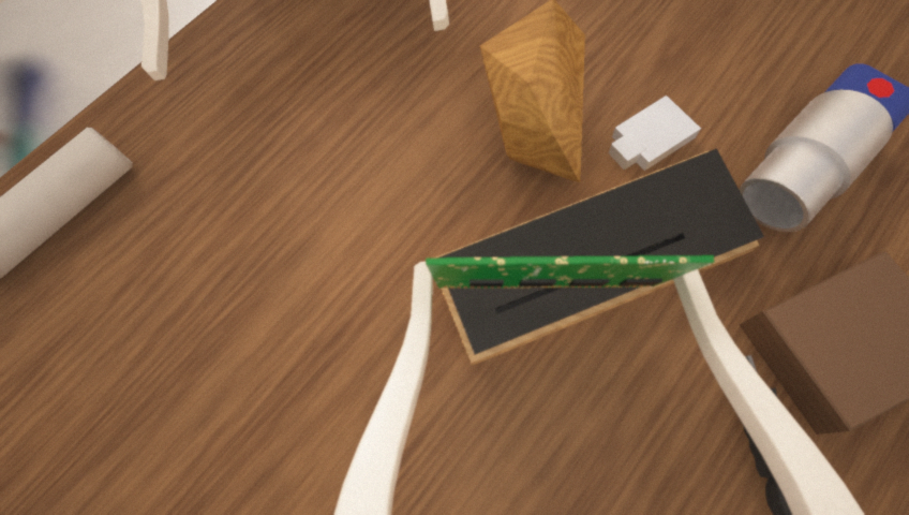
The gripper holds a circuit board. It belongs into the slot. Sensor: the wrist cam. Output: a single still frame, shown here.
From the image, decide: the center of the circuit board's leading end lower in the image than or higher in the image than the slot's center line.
Lower
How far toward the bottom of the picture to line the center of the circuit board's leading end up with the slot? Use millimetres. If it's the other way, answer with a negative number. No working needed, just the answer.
-4.6
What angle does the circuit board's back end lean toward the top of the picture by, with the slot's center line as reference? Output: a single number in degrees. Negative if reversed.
-1
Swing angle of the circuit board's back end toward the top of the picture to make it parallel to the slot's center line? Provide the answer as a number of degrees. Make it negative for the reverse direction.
1
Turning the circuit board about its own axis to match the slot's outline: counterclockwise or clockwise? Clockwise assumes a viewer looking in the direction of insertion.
Counterclockwise
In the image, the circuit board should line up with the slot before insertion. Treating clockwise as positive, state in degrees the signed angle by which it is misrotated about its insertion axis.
+22°
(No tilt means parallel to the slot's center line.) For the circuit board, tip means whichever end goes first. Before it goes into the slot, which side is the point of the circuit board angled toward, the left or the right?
It's angled toward the right.
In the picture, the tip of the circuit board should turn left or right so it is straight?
left
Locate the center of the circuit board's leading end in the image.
(544, 285)
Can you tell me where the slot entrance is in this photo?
(591, 272)
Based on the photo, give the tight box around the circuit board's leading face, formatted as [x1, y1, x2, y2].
[442, 281, 648, 288]
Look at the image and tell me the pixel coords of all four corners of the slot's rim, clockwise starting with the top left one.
(497, 307), (680, 233), (683, 239), (499, 313)
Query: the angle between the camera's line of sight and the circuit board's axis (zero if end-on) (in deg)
11
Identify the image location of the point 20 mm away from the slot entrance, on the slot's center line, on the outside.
(609, 260)
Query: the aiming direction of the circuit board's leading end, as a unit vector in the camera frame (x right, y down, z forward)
[0.04, 0.19, 0.98]
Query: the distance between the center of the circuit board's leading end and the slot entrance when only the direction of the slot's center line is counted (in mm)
4.5
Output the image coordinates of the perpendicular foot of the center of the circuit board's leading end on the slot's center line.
(595, 270)
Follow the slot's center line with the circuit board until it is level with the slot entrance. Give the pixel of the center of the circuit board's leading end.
(542, 287)
